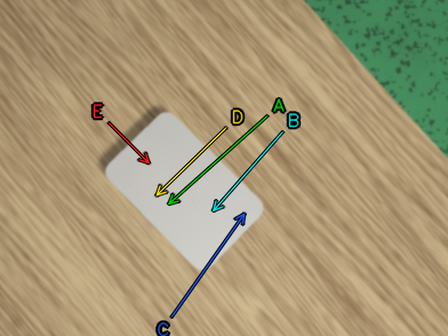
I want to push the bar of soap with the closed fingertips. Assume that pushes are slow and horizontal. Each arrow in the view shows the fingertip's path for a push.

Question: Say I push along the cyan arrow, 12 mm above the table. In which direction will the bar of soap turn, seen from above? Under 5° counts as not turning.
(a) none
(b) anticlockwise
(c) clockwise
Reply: c
